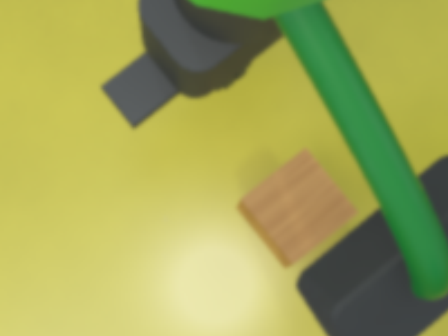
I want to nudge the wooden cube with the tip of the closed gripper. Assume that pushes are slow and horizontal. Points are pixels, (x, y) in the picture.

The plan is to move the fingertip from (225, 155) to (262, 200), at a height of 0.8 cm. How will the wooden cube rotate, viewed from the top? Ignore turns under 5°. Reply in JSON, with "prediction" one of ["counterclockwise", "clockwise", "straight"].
{"prediction": "counterclockwise"}
